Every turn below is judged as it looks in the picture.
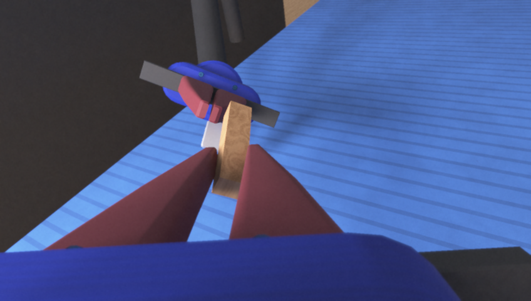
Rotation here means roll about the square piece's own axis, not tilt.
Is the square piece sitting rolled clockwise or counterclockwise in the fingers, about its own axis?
Clockwise

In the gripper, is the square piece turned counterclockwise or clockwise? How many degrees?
Clockwise, 27.2°

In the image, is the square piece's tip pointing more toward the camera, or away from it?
Away
